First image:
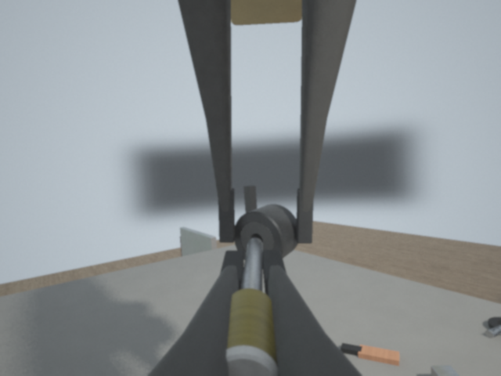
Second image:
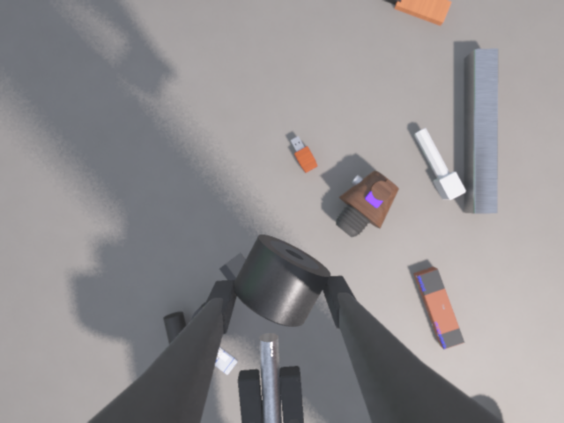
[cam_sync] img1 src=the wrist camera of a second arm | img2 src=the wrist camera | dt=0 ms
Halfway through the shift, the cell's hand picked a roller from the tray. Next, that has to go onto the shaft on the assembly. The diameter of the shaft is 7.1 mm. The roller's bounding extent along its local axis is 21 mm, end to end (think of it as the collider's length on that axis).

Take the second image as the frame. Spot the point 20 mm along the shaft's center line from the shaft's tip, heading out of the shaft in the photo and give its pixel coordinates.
(266, 285)
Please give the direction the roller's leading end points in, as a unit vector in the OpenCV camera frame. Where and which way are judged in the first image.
[-0.53, 0.14, -0.83]
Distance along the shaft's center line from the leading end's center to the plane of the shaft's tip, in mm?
12.5 mm
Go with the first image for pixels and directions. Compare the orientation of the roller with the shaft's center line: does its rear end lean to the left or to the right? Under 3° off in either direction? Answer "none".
right
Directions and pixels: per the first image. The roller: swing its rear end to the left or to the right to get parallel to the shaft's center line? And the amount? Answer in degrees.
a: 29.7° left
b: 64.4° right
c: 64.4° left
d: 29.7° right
a
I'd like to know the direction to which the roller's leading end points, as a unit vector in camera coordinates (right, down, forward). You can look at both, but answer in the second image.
[-0.46, 0.88, 0.11]
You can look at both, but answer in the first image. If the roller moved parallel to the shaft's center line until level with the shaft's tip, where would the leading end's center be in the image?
(255, 248)
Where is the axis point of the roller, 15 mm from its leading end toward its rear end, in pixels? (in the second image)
(287, 268)
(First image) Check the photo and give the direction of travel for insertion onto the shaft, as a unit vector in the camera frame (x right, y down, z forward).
[-0.04, 0.14, -0.99]
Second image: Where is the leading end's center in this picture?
(268, 303)
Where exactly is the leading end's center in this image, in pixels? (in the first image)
(256, 240)
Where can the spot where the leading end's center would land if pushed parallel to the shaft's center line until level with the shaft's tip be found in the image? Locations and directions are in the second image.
(269, 335)
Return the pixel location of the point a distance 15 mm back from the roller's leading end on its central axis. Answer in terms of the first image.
(270, 232)
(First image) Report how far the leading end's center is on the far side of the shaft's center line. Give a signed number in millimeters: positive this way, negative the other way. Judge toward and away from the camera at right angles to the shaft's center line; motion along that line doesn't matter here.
1.7
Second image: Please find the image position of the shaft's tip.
(268, 337)
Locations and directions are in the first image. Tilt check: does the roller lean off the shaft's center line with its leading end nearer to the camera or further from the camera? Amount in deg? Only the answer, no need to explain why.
further, 3.7°
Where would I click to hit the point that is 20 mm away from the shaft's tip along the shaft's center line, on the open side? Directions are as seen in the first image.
(256, 232)
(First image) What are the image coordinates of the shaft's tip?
(255, 245)
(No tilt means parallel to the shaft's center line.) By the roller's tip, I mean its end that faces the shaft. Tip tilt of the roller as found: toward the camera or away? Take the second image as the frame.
As found, the tip is tilted 2.6° away from the camera.
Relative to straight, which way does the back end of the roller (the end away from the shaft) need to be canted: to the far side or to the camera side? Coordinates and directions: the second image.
Far side
